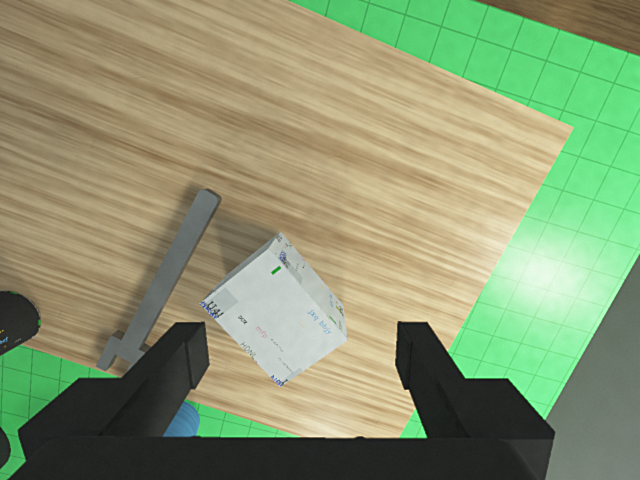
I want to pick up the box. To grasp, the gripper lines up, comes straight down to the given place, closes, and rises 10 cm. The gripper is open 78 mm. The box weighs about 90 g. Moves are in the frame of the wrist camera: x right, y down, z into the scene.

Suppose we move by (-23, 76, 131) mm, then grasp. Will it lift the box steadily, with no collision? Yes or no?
No

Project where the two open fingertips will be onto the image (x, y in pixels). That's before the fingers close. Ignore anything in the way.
(239, 377) and (329, 378)

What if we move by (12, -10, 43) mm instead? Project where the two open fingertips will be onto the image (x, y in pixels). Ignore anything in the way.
(258, 298) and (397, 297)

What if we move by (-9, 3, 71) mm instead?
(235, 310) and (354, 310)

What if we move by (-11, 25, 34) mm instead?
(212, 368) and (358, 368)

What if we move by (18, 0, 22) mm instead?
(262, 327) and (421, 327)

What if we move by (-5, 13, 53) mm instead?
(233, 334) and (364, 333)

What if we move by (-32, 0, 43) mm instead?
(180, 316) and (318, 316)

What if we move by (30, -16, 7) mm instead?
(281, 300) and (460, 300)

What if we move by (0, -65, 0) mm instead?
(207, 188) and (395, 186)
